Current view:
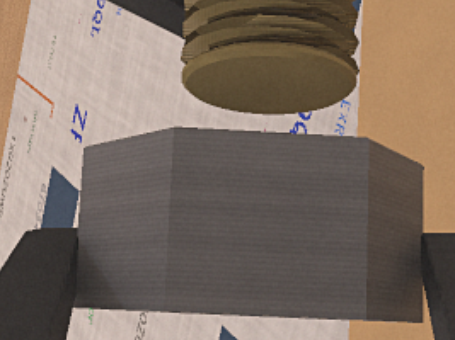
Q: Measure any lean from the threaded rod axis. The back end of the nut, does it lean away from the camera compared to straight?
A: Yes
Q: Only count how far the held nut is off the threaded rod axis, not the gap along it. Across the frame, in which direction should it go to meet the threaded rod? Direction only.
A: right
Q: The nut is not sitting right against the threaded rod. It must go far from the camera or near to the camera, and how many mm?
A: Near to the camera, by 1.7 mm.
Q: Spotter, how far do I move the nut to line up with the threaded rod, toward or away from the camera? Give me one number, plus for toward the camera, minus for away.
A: +1.7 mm
